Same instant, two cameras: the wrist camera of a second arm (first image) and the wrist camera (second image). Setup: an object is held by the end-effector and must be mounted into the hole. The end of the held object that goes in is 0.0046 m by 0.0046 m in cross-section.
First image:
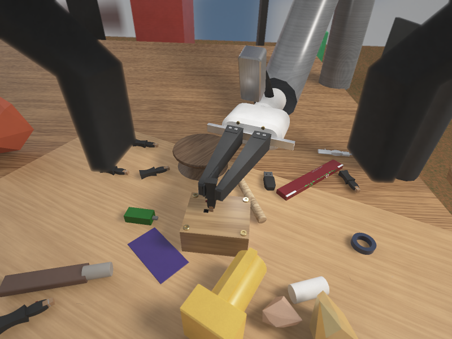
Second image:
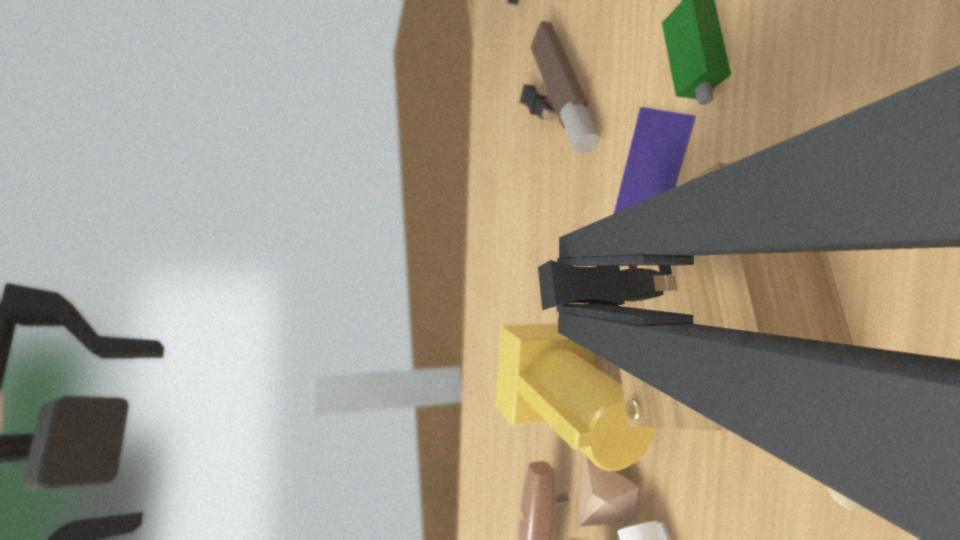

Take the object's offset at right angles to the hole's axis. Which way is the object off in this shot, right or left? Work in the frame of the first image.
It's off to the right.
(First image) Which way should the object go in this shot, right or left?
It should go left.
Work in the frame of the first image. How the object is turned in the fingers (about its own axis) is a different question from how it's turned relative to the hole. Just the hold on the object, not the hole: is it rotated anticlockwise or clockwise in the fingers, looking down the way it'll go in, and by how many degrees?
Anticlockwise, 14.1°
